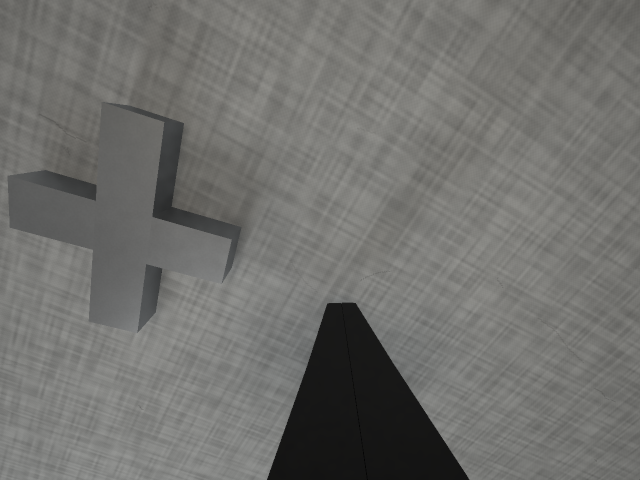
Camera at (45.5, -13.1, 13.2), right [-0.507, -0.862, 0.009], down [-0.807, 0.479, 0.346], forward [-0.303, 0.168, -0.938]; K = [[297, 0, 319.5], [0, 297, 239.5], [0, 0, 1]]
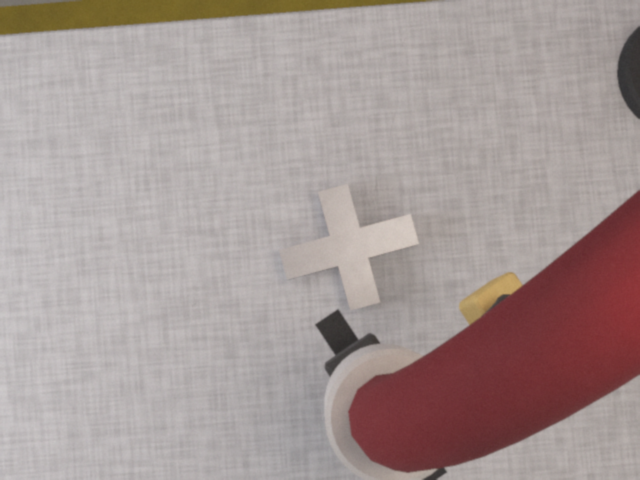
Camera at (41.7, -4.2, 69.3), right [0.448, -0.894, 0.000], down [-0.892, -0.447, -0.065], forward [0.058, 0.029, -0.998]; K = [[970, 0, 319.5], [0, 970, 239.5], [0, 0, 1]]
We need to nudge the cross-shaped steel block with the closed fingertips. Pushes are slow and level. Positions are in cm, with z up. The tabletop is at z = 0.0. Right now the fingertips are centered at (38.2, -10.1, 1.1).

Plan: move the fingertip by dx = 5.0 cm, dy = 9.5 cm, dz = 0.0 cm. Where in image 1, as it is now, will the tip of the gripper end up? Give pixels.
(114, 316)

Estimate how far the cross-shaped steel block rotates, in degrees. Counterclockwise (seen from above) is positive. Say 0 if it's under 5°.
-20

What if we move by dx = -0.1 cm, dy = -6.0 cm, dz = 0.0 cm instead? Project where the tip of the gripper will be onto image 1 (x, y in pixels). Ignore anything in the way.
(461, 248)

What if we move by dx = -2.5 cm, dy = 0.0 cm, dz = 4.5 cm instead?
(384, 426)
